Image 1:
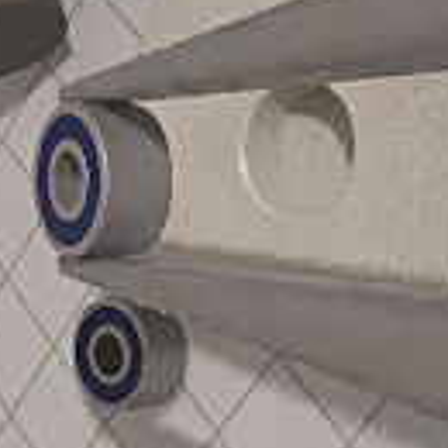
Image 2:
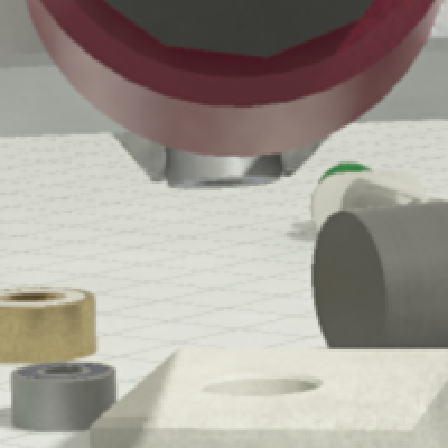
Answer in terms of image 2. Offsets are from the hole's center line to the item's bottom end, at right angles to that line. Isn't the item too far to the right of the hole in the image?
No
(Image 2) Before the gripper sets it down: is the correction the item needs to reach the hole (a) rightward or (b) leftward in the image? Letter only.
a
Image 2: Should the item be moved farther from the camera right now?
Yes
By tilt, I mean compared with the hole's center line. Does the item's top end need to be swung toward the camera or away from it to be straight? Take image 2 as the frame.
The top end needs to be swung toward the camera.
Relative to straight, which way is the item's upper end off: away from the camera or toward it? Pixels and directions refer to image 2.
Its upper end is off away from the camera.
